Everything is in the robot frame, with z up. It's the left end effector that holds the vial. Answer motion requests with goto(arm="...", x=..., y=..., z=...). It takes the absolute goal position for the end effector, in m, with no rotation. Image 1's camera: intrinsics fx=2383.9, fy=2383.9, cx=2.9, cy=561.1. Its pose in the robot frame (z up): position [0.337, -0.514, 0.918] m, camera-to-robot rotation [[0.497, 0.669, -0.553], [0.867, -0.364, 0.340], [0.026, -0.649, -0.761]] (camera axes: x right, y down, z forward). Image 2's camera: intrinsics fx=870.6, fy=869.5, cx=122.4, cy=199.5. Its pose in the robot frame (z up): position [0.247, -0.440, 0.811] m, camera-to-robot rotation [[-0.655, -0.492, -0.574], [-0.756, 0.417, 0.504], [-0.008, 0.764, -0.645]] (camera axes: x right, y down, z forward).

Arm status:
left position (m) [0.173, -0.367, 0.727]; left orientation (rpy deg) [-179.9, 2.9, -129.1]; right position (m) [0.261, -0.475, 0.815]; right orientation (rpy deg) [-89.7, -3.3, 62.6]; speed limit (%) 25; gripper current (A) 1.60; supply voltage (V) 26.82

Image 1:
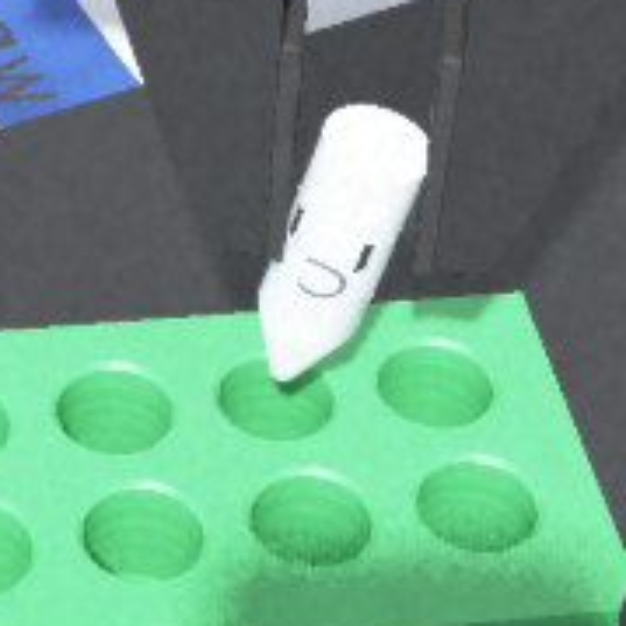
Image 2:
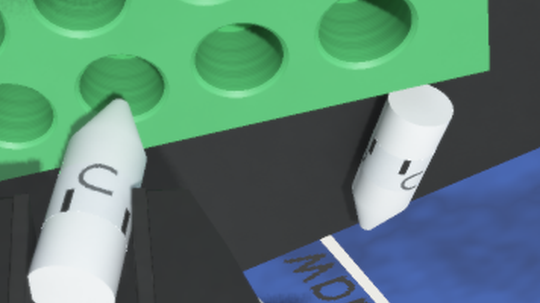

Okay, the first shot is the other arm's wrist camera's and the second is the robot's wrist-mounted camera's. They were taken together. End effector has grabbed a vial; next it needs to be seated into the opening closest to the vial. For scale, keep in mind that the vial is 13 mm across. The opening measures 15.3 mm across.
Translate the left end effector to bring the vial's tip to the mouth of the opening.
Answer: goto(arm="left", x=0.170, y=-0.365, z=0.720)
